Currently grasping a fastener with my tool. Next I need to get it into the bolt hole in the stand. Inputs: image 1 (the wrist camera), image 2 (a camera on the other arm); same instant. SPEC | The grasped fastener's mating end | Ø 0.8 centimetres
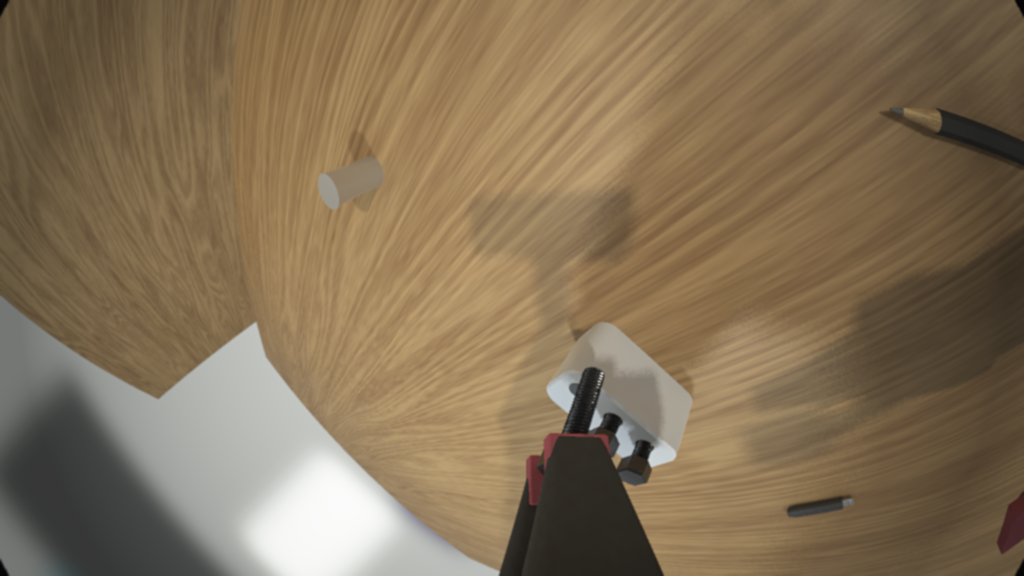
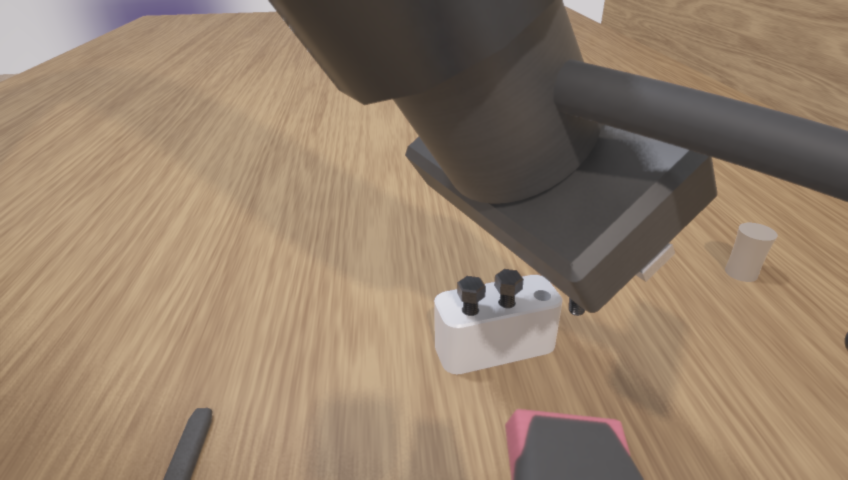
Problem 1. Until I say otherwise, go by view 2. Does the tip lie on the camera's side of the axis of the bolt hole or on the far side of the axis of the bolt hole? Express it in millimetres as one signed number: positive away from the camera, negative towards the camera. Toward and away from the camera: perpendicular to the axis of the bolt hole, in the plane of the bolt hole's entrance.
-16.3
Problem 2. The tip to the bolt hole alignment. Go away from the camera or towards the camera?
away
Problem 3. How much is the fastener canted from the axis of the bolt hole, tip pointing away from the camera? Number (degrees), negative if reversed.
9
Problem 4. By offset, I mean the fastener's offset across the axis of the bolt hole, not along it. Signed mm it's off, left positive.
-17.6 mm
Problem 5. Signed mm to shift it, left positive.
17.6 mm
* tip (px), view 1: (594, 373)
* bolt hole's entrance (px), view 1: (578, 390)
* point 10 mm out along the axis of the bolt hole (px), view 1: (567, 408)
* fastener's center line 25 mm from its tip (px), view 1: (574, 433)
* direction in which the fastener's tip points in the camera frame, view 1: [0.37, -0.57, 0.73]
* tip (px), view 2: (576, 310)
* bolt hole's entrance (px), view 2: (542, 295)
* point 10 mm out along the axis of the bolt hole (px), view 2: (544, 280)
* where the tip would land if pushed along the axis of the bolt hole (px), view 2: (574, 322)
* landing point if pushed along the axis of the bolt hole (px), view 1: (602, 359)
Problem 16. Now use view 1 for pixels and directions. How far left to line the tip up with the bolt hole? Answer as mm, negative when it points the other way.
1.9
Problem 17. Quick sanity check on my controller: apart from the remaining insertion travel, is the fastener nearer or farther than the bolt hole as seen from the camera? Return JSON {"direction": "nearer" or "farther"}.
{"direction": "nearer"}
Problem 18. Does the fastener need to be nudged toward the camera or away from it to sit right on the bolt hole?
Away from it
